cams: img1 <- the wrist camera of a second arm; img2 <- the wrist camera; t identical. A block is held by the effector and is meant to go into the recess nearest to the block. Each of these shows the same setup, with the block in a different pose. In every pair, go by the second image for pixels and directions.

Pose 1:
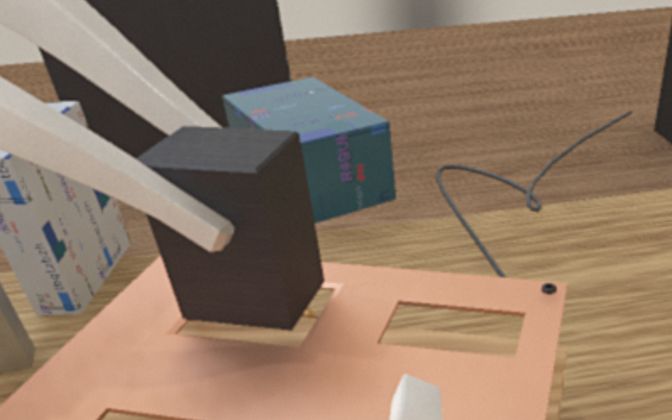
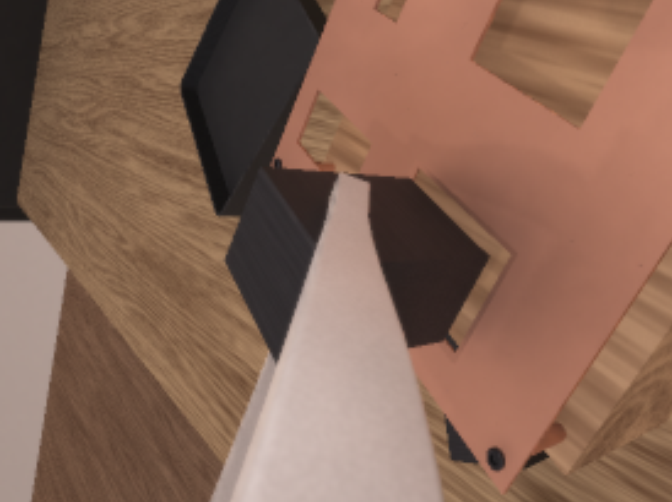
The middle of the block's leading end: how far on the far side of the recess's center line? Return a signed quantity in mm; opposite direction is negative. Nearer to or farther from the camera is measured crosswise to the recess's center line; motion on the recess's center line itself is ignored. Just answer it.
0
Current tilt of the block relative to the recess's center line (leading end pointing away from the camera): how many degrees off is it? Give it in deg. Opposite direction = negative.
0
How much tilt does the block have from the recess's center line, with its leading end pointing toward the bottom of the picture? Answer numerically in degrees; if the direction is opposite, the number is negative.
0
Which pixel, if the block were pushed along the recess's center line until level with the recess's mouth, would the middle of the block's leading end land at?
(433, 255)

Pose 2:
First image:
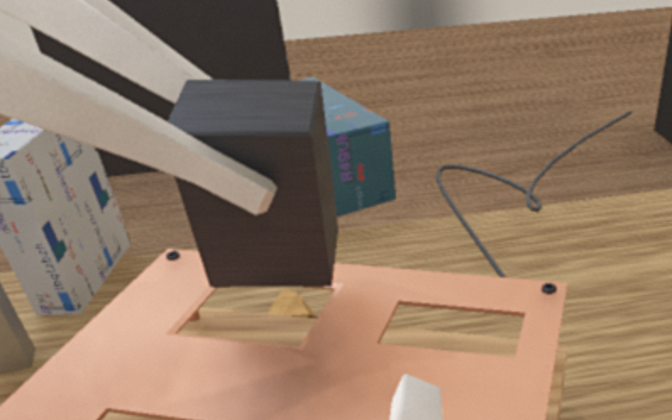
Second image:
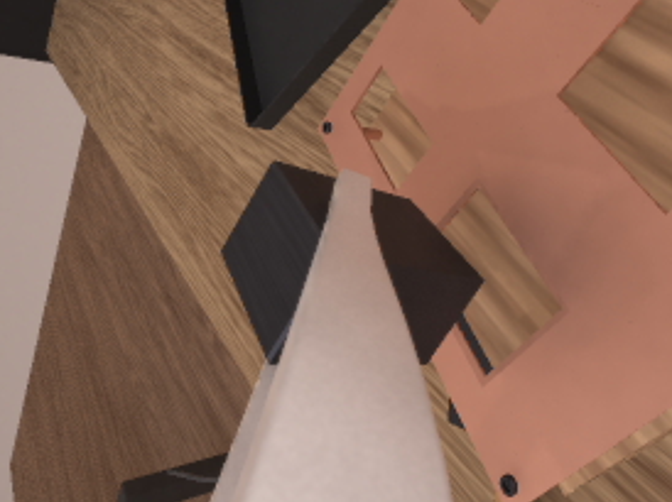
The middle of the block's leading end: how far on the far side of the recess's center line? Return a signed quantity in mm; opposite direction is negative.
10
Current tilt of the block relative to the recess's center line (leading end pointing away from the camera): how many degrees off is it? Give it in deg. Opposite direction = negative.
4
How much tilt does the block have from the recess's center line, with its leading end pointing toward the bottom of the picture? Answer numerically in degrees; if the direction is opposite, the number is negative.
9
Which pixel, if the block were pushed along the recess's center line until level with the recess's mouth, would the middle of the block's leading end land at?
(454, 274)

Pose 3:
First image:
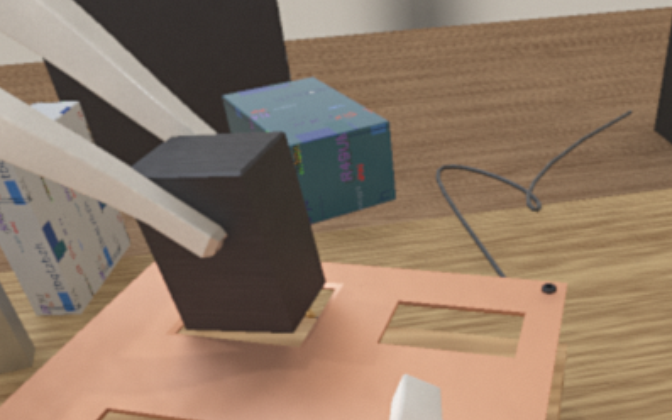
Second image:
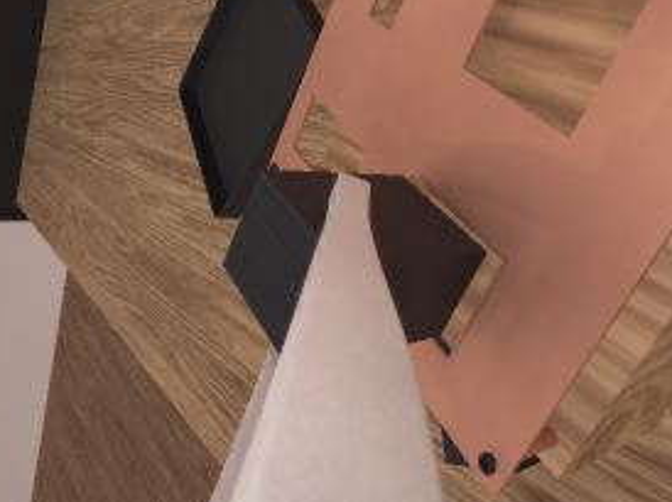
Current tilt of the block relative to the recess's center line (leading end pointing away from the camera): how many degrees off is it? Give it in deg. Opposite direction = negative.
4
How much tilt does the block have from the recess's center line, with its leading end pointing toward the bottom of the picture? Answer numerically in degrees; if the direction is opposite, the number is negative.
-2
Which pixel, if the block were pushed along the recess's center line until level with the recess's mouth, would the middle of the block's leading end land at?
(427, 251)

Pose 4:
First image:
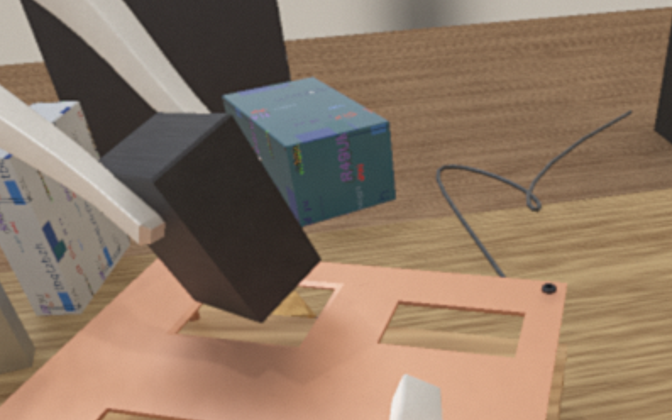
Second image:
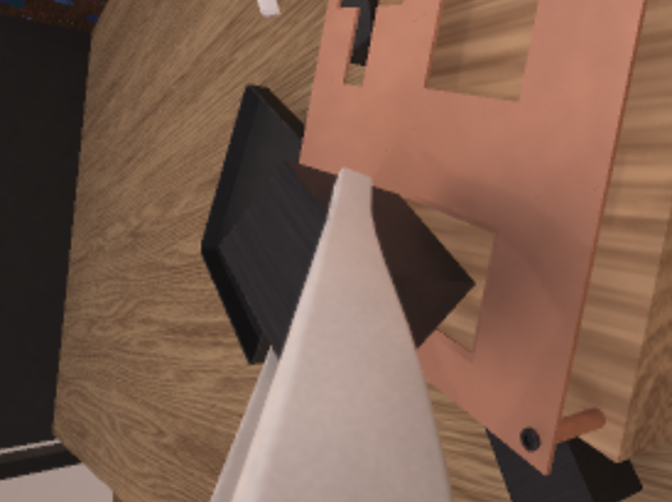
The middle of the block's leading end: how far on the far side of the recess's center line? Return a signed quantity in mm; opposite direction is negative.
2
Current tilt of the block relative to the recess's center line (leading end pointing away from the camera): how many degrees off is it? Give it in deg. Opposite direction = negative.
19
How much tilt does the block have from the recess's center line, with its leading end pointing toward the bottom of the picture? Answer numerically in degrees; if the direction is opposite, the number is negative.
5
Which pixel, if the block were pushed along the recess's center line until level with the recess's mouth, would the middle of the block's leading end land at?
(429, 270)

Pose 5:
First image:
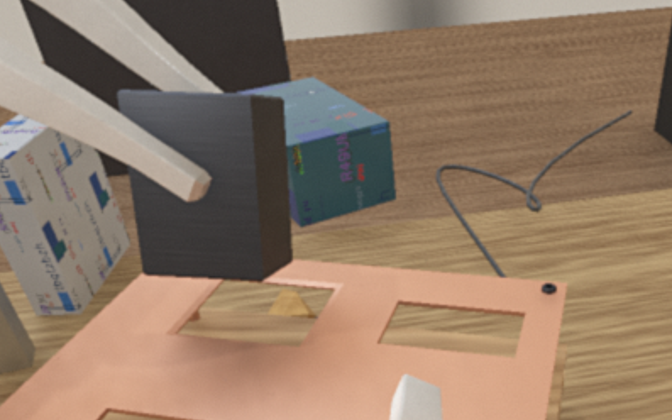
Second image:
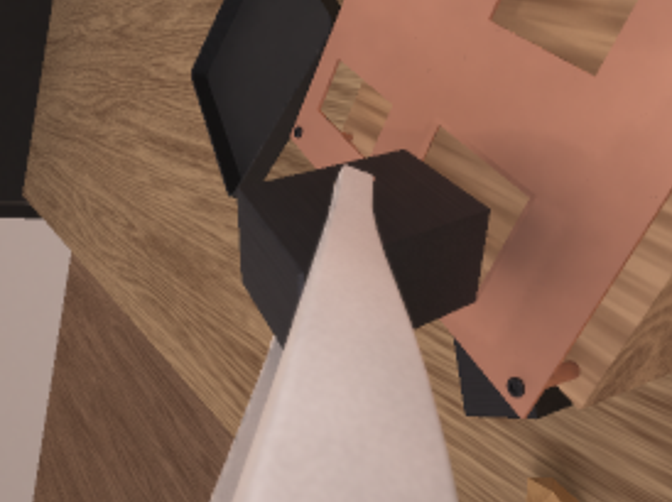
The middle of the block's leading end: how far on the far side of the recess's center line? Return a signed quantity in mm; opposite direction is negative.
-7
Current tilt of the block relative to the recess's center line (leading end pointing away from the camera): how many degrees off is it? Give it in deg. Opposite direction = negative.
-10
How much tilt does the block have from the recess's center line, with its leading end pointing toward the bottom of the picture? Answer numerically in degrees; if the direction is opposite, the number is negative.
-16
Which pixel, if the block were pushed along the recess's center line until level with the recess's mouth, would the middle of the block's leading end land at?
(473, 221)

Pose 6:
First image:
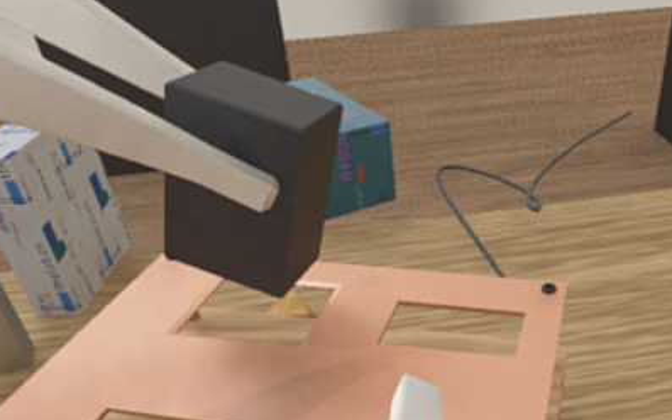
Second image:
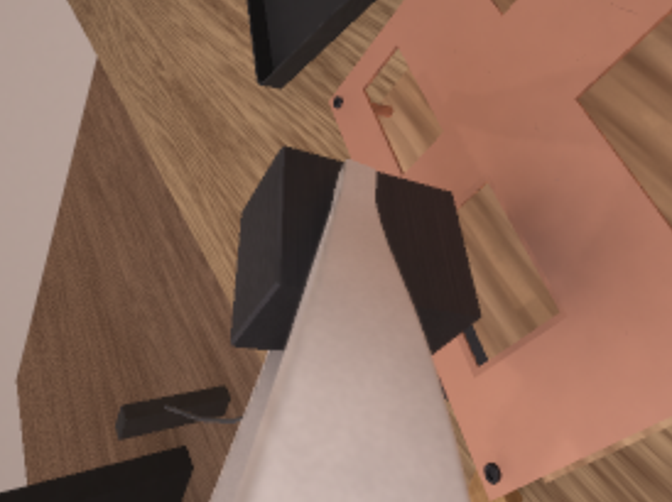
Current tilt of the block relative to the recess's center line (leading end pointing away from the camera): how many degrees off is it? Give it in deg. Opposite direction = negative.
-11
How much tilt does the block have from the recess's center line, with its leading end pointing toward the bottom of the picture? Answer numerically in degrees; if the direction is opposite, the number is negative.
13
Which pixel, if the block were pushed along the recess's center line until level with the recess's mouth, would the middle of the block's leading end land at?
(480, 273)
